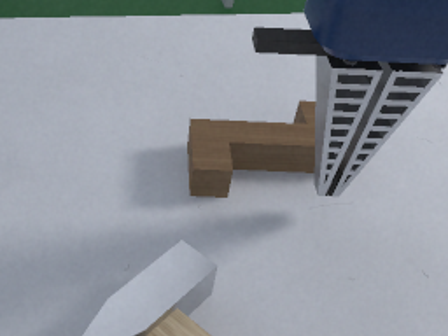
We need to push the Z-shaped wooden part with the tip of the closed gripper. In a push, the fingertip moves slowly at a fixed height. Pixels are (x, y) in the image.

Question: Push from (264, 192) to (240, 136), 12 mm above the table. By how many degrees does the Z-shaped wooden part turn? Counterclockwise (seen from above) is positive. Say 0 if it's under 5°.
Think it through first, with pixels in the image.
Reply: In the image, it goes mostly up.
The center of mass is at (265, 146).
The push's line passes left of the center of mass.
Pushing up, left of the center of mass, turns it clockwise.
Answer: -18
